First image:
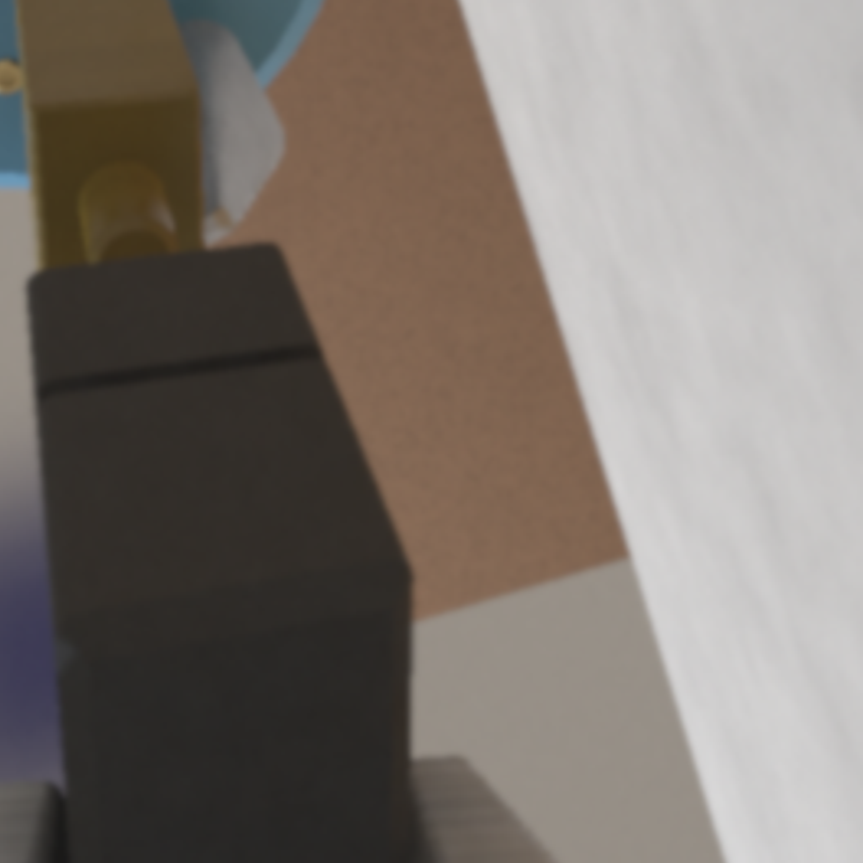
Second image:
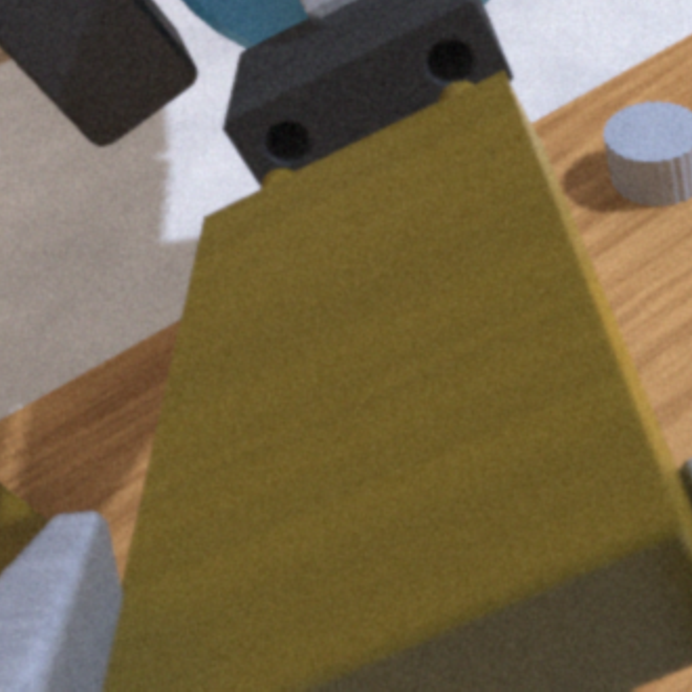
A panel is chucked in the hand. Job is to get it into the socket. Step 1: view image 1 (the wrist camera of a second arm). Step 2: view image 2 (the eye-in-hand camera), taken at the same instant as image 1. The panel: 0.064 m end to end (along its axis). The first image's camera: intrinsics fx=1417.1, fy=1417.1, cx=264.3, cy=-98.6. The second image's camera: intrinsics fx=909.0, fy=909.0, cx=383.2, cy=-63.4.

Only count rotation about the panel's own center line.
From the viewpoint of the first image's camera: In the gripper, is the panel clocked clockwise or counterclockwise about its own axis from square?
clockwise
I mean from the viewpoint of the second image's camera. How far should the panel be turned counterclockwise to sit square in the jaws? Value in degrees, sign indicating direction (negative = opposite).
-24
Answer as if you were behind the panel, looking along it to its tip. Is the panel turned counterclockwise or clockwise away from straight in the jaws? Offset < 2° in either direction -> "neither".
counterclockwise
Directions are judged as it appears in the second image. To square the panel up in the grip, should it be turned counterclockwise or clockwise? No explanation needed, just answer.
clockwise
